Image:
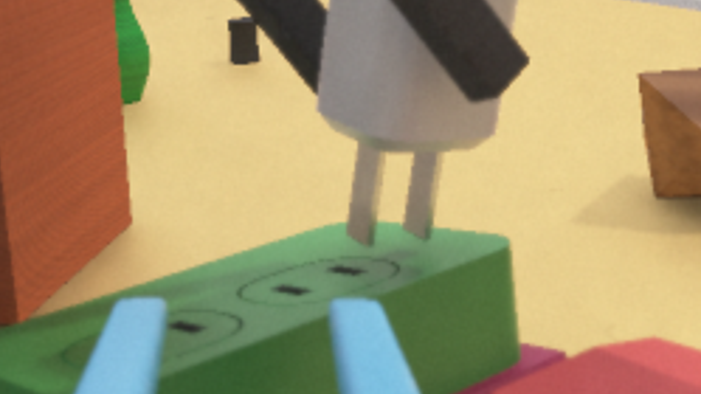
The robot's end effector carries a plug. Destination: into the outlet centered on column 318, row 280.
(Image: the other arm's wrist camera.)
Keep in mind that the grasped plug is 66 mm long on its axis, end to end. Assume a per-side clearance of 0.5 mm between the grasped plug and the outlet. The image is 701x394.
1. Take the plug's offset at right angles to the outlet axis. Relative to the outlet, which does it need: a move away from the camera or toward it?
toward
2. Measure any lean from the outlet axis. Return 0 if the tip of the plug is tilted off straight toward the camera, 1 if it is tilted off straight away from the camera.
1
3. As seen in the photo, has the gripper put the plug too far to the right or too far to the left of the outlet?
It has put it too far to the right.
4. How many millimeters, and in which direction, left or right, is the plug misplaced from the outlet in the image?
12.8 mm, right
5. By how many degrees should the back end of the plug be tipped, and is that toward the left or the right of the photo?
14°, toward the left.
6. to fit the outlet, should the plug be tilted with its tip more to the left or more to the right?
right
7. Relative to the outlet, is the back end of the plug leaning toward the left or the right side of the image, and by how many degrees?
Toward the right side, 14 degrees
